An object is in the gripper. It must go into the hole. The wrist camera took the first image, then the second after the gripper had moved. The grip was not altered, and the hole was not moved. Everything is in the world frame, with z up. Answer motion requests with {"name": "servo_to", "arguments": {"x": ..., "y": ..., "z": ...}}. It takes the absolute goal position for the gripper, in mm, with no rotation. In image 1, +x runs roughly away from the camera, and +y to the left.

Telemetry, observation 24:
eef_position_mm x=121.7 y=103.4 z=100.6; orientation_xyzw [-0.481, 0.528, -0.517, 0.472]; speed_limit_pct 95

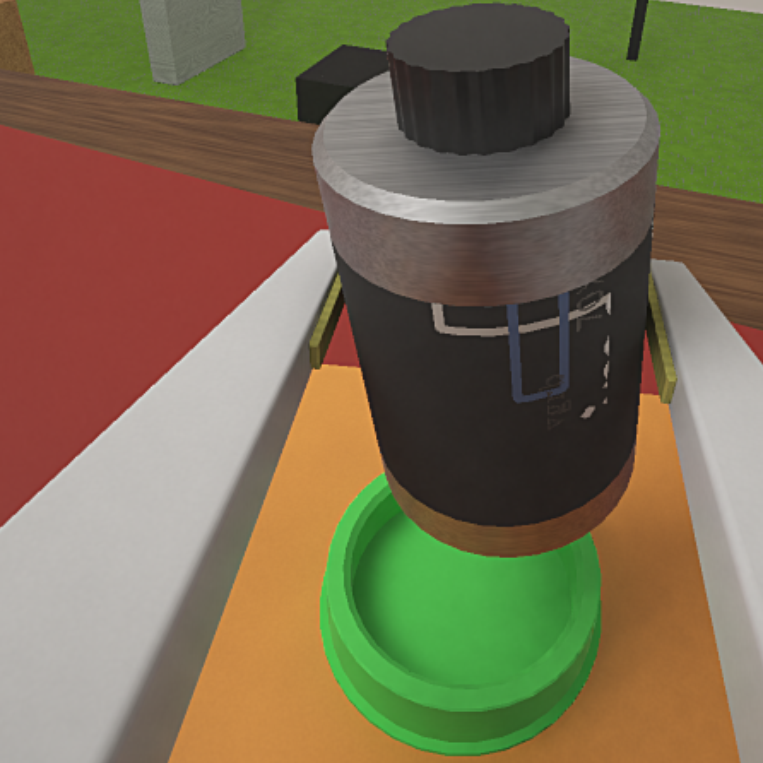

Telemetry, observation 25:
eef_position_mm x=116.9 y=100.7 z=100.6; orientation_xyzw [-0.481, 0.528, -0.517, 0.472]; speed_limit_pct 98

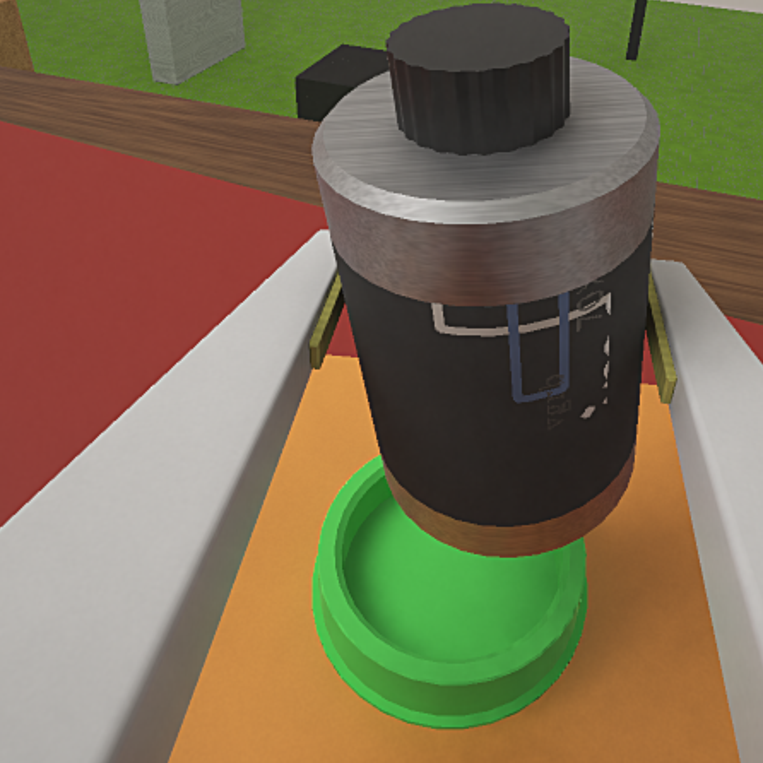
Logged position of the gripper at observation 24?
x=121.7 y=103.4 z=100.6
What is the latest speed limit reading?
98%
